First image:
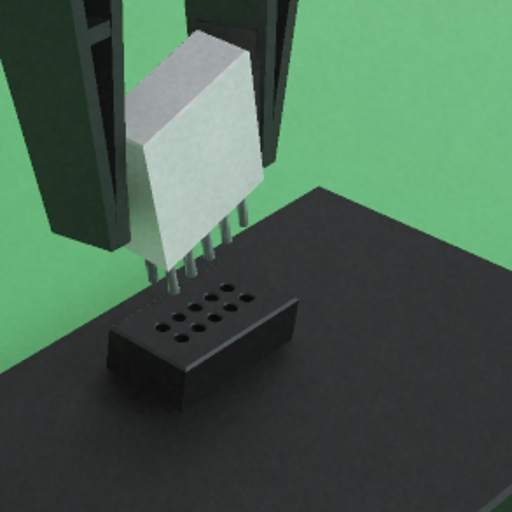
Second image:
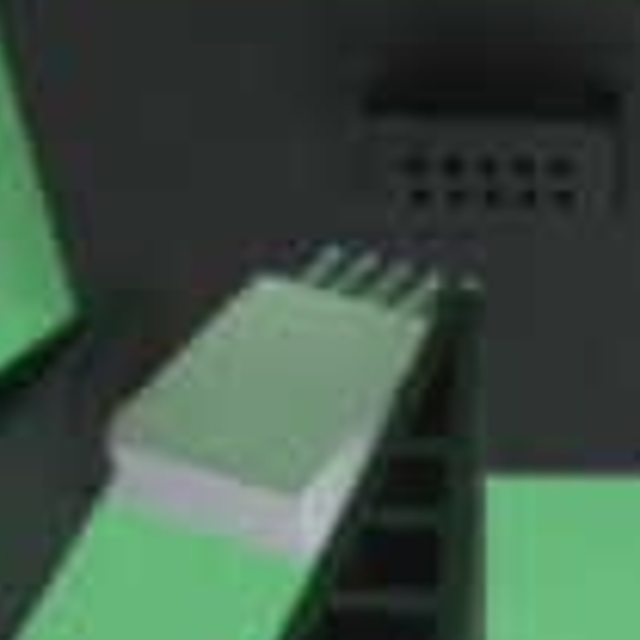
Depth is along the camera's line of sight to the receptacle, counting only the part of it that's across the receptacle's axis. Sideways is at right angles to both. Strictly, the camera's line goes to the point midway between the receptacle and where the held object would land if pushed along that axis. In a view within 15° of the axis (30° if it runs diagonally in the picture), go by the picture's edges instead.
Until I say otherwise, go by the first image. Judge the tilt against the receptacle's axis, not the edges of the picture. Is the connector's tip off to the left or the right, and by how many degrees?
The right, 11°

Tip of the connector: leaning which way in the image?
Right

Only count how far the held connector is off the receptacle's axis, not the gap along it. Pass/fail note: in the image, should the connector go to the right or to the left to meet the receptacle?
To the right

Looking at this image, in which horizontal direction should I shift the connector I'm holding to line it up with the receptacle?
To the right.

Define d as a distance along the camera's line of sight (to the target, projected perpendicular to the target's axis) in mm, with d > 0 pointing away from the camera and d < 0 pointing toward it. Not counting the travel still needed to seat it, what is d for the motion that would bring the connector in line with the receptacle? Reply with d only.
5.9

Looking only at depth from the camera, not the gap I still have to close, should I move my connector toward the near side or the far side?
Toward the far side.

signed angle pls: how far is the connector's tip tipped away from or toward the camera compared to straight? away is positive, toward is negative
+17°
